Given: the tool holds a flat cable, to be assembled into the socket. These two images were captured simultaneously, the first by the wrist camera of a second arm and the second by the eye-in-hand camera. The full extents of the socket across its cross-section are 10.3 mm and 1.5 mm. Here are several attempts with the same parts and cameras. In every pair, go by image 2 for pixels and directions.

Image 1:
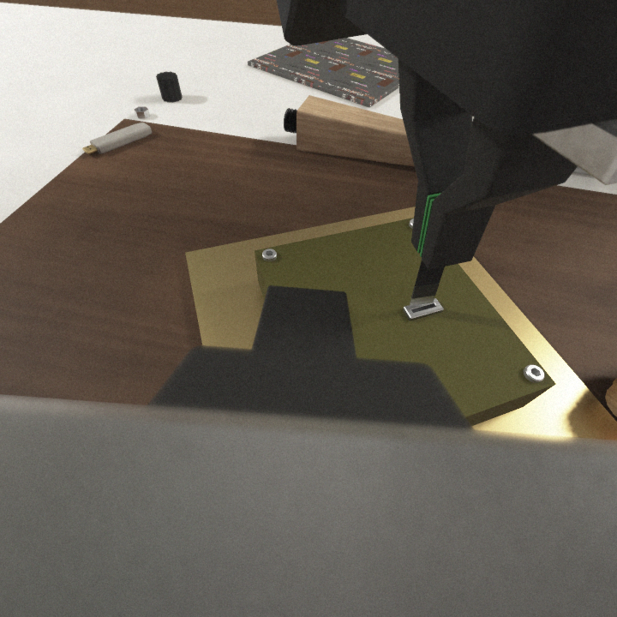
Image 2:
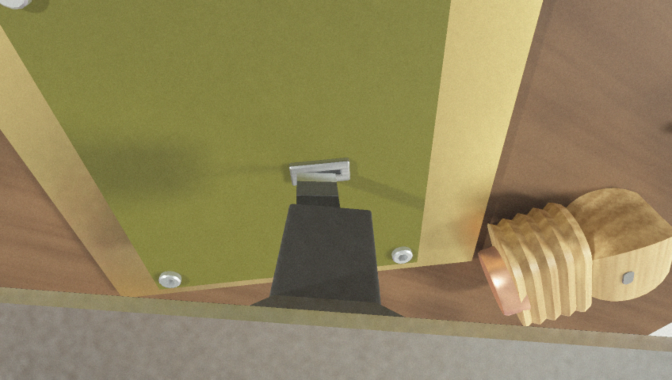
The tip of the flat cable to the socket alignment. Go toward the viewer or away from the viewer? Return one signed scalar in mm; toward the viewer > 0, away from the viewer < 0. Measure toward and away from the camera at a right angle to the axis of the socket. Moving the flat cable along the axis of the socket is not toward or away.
-1.2

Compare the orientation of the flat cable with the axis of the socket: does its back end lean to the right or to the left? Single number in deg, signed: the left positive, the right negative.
0

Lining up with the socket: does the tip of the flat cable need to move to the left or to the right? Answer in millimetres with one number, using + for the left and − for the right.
-1.0

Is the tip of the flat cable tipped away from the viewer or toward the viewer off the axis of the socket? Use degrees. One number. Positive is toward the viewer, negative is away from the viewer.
-8

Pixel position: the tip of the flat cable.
[316, 174]

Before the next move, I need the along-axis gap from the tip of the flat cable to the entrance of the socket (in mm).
1.2

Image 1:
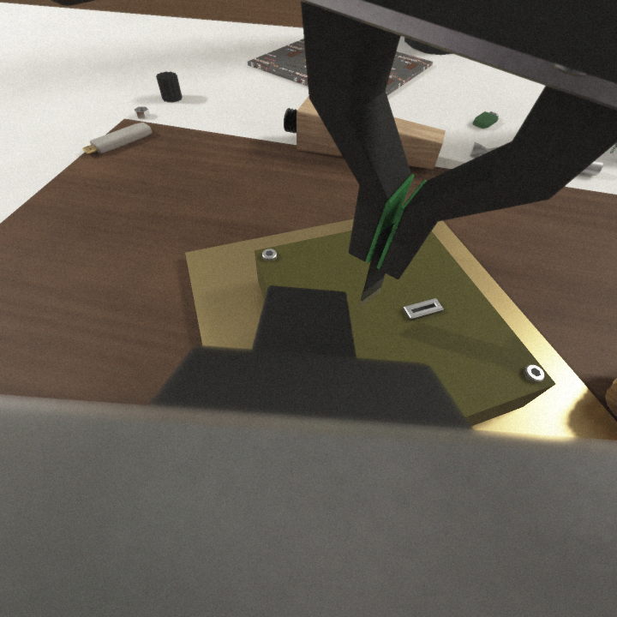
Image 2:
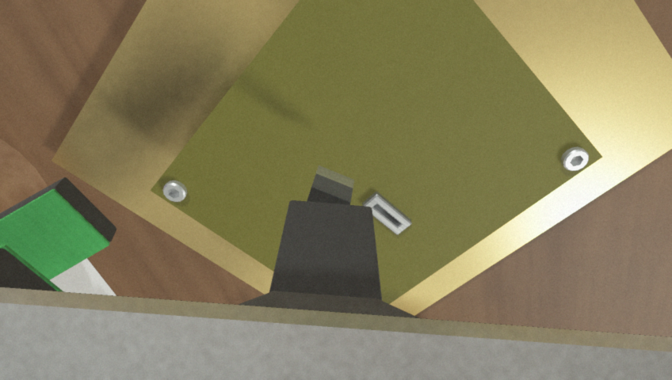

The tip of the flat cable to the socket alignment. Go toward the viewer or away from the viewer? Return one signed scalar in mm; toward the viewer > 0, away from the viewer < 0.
-20.1

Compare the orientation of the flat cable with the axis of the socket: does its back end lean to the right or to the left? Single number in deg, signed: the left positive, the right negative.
6

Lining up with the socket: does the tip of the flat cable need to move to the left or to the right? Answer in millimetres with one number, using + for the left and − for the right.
-13.0

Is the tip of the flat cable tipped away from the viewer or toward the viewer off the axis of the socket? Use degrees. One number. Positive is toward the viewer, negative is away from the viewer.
1

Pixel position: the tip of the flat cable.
[336, 173]

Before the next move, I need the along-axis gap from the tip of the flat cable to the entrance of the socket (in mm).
9.1

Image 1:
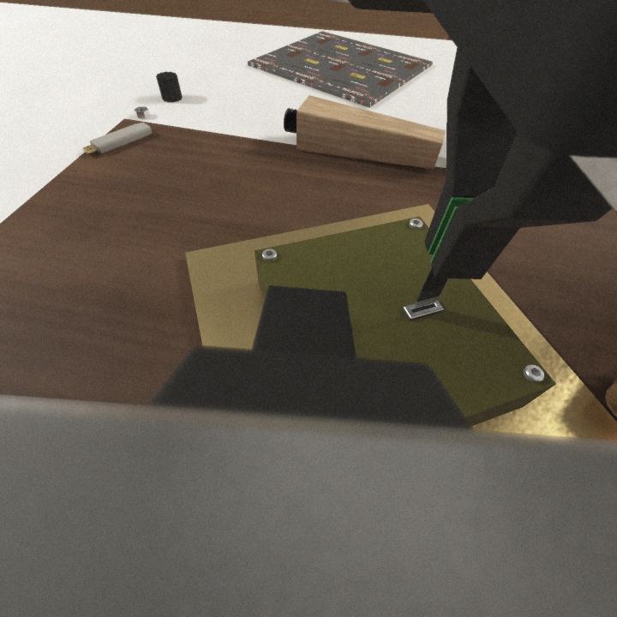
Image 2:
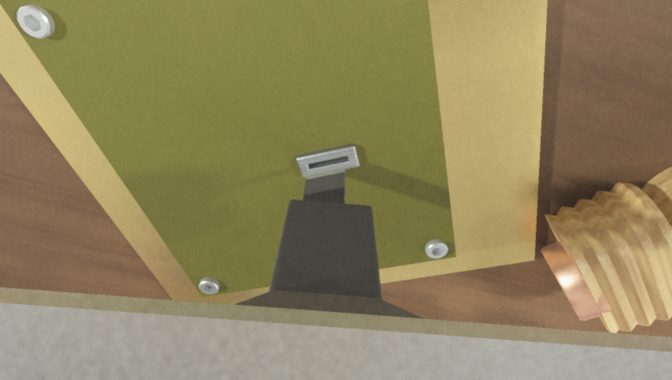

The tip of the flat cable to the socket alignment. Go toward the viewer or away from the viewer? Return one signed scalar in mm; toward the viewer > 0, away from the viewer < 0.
0.1

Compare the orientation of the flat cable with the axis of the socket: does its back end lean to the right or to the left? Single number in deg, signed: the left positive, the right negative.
0

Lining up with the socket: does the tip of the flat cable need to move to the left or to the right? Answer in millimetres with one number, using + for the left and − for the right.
-0.4

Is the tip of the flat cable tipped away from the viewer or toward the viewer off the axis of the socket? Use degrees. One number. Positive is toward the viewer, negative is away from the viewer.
0

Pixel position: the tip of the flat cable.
[326, 168]

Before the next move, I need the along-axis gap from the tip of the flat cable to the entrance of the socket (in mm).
2.0
